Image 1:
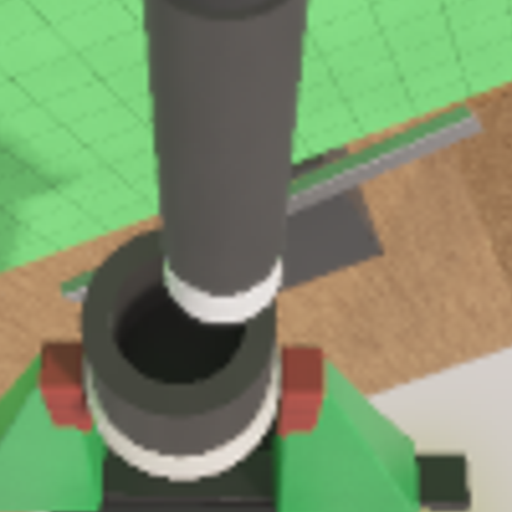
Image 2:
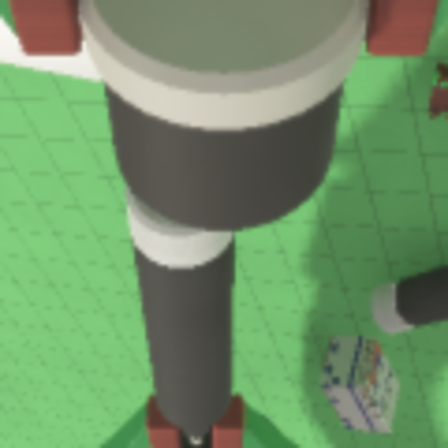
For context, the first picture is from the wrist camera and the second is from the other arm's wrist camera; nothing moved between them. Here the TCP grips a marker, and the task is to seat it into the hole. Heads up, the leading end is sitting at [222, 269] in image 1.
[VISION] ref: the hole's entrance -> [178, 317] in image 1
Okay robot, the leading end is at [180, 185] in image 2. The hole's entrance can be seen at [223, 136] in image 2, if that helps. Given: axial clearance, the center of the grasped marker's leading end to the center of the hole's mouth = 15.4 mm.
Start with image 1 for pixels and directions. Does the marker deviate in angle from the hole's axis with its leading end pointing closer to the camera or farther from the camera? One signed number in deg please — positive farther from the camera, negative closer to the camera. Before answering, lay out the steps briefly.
If it were straight, the marker would be seen about 22° from end-on
It's seen about 22° from end-on
Its back end leans 22 - 22 = 0°
Final answer: 0

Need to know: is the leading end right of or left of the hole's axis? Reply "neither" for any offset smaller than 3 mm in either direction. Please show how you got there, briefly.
Leading end at [222, 269], hole at [178, 317]
Gap along the axis ≈ 15.4 mm
Pushed straight in, it lands at [222, 306]
Its miss has a component of 43.4 px right
Scale that way ≈ 6.32 px/mm
Offset = 43.4 / 6.32 = 6.9 mm
Final answer: Right

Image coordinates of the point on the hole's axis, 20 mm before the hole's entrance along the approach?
[175, 269]

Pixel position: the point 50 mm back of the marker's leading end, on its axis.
[224, 109]

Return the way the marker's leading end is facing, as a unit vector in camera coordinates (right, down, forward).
[0.02, 0.55, 0.83]

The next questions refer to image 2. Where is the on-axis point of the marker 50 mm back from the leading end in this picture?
[189, 326]

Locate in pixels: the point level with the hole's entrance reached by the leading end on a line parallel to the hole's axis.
[176, 125]
